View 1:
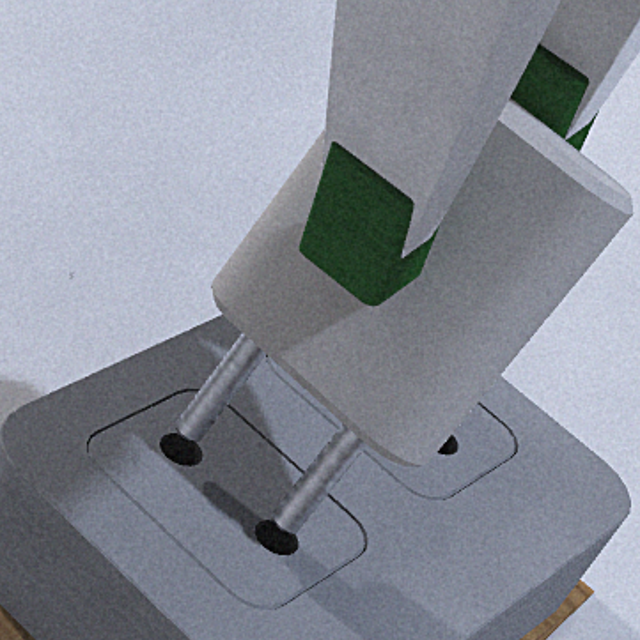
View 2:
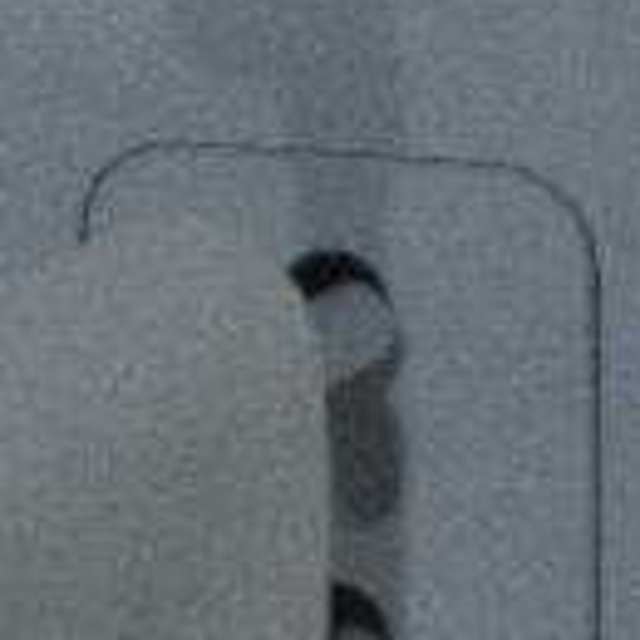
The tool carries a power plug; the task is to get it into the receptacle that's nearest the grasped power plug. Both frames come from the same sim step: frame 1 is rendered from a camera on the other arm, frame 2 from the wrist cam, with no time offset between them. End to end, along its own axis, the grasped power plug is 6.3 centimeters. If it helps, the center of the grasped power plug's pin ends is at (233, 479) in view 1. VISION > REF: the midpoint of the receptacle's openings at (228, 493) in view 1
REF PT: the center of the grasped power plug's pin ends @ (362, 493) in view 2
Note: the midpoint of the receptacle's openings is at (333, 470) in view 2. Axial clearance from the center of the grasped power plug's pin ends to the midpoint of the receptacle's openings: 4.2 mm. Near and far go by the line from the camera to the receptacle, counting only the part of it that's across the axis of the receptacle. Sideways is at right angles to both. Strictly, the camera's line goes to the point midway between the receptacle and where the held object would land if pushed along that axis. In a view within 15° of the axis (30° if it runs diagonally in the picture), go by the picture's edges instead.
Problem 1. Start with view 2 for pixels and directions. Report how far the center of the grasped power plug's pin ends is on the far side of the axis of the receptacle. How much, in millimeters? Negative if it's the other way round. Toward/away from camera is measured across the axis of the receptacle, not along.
-0.7
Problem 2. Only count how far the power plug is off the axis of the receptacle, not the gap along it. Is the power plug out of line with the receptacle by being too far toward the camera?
Yes
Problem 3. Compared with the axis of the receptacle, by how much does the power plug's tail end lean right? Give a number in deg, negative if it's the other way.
-20.6
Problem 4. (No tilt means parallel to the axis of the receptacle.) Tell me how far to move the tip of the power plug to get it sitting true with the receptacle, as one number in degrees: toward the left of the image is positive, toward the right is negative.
20.6°
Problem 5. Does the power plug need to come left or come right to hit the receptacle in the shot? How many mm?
Left, 1.8 mm
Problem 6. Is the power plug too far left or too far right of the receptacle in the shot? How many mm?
Right, 1.8 mm
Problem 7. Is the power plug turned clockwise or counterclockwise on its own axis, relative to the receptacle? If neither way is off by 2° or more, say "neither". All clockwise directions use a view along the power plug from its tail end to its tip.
neither
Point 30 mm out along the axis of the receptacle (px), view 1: (312, 338)
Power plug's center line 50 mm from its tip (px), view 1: (456, 192)
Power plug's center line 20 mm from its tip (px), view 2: (194, 609)
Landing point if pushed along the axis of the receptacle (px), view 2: (366, 466)
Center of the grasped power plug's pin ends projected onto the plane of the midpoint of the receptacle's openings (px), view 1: (222, 499)
